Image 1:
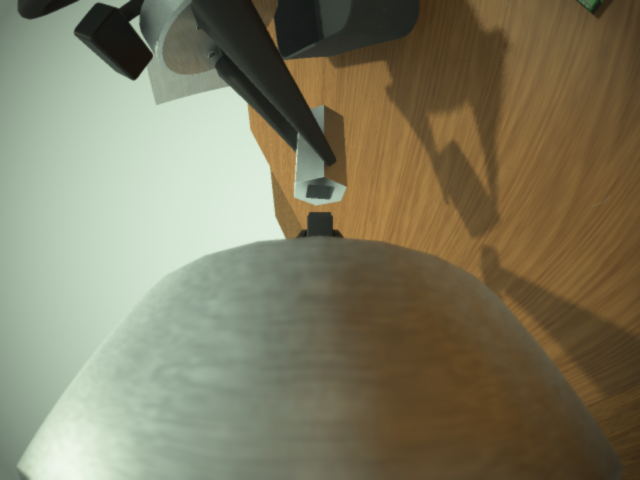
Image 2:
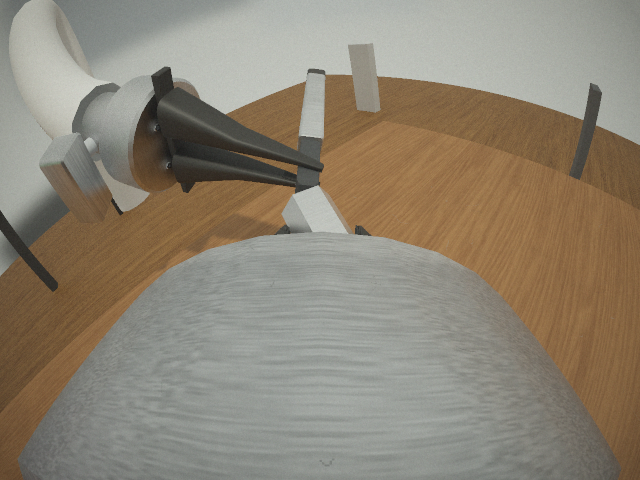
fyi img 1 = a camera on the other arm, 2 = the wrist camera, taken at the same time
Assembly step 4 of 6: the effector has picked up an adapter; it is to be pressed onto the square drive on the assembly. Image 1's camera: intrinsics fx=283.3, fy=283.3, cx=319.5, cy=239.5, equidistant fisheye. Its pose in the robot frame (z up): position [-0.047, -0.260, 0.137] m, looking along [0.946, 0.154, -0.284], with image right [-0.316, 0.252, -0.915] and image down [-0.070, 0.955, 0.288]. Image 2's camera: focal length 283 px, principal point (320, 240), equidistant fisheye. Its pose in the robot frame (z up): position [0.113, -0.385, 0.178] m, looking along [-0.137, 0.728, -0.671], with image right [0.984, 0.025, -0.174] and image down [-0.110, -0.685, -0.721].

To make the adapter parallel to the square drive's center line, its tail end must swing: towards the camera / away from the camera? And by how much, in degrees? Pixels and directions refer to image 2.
Towards, 2 degrees
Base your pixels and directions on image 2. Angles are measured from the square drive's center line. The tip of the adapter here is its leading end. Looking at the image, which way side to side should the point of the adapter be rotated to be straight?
Right
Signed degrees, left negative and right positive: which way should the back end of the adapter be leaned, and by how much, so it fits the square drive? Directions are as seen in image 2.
-28°
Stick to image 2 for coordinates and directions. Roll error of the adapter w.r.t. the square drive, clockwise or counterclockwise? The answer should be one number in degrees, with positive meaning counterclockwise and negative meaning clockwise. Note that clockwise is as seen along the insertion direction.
8
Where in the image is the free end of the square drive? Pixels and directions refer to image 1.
(319, 211)
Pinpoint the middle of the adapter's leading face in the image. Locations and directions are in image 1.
(319, 192)
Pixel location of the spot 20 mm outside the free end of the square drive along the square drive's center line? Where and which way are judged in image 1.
(319, 172)
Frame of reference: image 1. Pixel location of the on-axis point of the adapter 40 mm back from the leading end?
(320, 133)
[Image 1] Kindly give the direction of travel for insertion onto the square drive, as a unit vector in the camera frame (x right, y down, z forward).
[0.00, 0.99, 0.12]
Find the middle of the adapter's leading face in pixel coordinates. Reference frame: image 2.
(305, 203)
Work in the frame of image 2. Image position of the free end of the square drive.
(306, 190)
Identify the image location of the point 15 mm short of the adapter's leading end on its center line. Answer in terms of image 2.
(317, 225)
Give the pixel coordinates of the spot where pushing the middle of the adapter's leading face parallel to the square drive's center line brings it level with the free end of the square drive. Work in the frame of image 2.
(306, 190)
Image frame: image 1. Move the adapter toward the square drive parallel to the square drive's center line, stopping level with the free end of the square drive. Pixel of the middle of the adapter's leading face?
(319, 211)
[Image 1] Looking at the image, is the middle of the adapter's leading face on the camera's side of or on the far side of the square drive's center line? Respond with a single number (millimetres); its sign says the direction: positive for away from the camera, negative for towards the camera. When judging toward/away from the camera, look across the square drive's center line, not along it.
0
